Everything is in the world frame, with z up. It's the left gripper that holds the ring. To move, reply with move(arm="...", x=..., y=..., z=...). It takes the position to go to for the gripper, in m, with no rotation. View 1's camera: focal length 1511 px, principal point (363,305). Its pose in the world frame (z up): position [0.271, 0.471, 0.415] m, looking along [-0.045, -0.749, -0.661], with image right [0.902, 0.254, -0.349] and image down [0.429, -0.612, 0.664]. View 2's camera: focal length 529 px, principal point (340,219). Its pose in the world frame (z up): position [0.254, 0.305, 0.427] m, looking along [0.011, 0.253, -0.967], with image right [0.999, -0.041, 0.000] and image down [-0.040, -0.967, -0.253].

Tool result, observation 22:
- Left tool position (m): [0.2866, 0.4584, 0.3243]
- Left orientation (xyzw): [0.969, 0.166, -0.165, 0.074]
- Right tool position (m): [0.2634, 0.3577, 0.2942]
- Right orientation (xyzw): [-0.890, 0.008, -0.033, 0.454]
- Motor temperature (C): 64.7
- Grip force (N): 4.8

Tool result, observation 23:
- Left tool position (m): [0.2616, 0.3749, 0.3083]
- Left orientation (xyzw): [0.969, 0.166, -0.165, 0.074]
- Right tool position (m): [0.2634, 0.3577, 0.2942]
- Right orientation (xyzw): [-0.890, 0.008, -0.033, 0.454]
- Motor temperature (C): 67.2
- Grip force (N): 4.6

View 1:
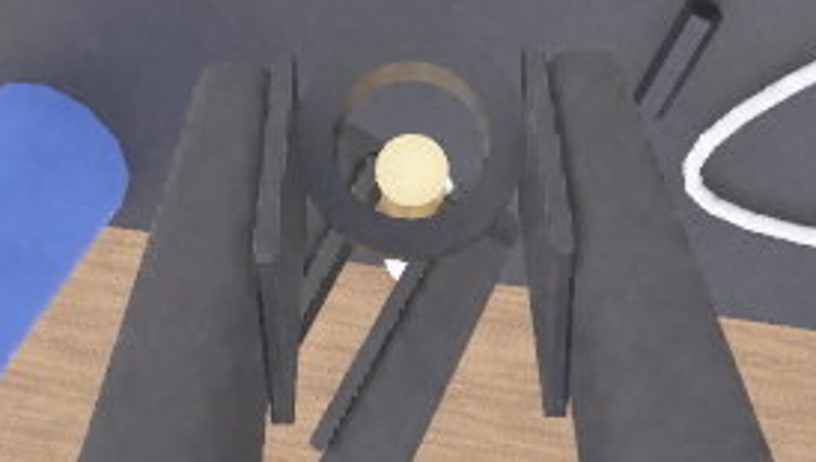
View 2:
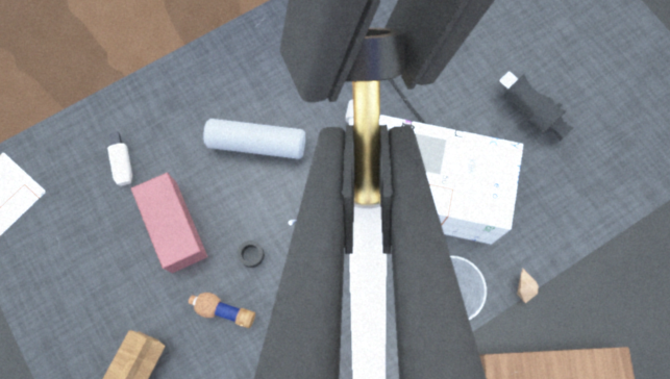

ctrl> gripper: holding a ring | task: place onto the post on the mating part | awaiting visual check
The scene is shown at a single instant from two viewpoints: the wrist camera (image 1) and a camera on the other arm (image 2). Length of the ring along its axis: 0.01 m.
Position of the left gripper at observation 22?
[0.2866, 0.4584, 0.3243]
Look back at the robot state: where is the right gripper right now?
[0.2634, 0.3577, 0.2942]
